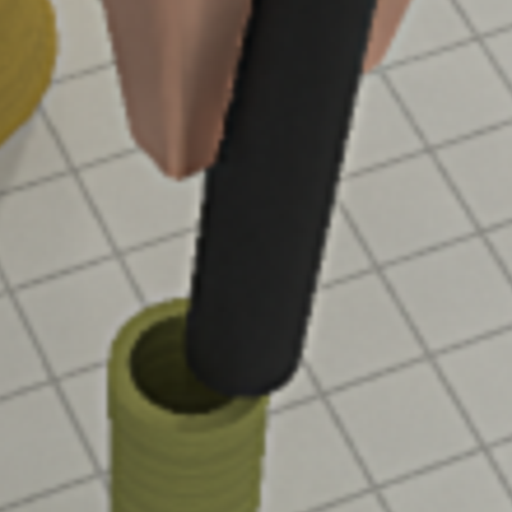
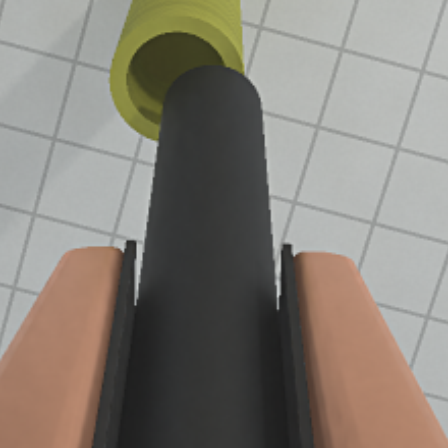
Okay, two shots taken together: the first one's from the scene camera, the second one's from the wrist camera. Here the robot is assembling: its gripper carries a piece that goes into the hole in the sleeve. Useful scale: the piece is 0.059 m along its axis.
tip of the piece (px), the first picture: (242, 347)
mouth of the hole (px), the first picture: (190, 364)
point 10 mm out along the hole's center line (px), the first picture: (192, 302)
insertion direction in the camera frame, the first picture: [-0.02, 0.51, 0.86]
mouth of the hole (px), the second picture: (176, 80)
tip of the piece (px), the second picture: (212, 111)
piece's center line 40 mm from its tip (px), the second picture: (205, 366)
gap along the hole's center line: 2 mm
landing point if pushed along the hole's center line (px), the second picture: (212, 103)
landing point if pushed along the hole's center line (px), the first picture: (241, 360)

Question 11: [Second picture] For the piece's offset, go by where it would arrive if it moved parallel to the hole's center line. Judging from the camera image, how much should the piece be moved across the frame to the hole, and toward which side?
4 mm toward the left

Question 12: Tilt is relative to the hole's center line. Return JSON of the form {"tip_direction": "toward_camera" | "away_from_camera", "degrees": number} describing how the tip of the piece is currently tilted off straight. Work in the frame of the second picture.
{"tip_direction": "toward_camera", "degrees": 4}

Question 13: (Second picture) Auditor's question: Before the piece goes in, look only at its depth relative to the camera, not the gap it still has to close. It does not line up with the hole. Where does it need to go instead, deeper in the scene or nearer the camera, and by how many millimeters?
Nearer the camera, 2 mm
